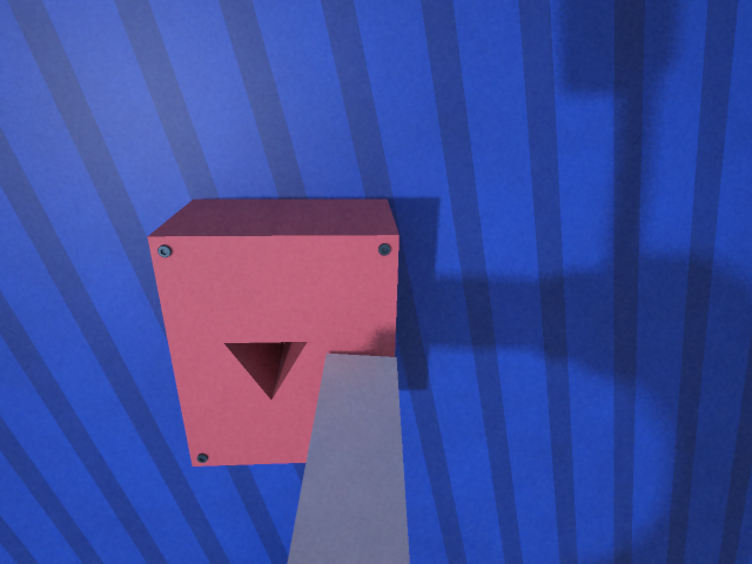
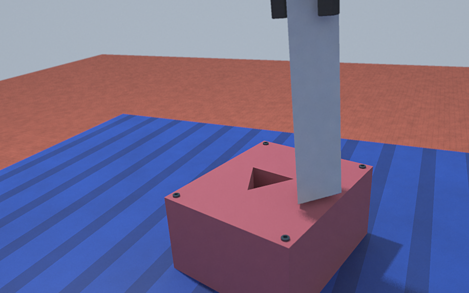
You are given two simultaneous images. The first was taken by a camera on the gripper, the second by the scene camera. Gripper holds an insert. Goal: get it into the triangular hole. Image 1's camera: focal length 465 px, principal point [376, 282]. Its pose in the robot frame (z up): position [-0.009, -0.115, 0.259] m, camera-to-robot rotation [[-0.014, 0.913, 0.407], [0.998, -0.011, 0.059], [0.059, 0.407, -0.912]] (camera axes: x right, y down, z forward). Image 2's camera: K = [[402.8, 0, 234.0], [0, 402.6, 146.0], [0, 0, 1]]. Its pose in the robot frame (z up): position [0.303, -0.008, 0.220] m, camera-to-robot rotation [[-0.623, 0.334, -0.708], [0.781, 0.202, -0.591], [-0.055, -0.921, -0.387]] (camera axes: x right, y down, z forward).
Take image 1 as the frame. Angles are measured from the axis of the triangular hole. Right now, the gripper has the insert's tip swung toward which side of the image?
Right
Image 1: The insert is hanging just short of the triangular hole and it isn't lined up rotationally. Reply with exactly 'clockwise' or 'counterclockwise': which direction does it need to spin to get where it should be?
counterclockwise
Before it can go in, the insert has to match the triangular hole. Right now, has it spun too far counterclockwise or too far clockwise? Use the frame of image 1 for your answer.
clockwise
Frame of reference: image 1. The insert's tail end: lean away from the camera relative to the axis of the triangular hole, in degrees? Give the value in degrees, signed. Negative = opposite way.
1
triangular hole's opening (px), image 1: [267, 362]
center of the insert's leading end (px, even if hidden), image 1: [360, 371]
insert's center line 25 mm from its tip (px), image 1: [358, 409]
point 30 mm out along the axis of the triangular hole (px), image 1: [255, 409]
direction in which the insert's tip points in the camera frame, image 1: [0.00, -0.41, 0.91]
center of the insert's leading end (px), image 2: [313, 193]
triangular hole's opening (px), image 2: [264, 178]
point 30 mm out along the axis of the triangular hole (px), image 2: [263, 137]
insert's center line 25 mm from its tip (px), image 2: [311, 156]
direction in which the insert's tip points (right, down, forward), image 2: [0.11, 0.93, 0.35]
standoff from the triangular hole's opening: 2.1 mm
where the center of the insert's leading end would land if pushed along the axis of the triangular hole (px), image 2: [313, 196]
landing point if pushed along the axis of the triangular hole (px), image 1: [360, 368]
